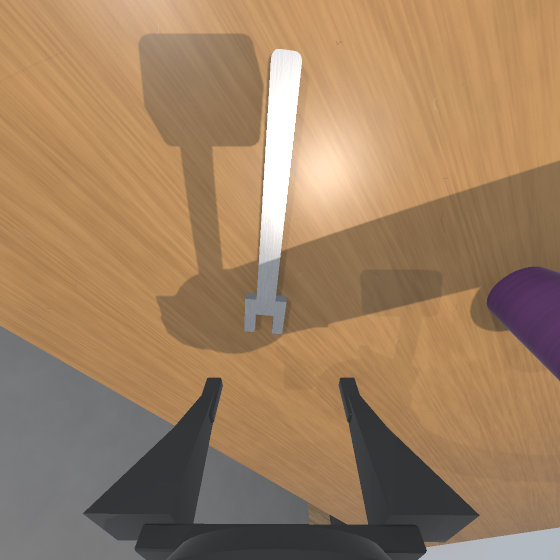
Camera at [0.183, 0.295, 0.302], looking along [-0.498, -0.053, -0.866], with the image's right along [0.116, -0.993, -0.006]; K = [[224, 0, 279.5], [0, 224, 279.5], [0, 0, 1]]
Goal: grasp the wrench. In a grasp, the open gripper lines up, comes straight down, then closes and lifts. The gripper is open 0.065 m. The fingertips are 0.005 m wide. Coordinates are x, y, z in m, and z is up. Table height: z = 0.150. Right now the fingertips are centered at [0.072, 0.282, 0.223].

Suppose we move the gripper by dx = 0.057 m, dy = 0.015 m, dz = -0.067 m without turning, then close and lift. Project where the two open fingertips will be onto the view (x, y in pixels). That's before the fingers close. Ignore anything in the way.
[222, 240] and [316, 240]

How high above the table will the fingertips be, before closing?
0.005 m

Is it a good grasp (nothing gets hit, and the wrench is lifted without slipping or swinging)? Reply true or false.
true
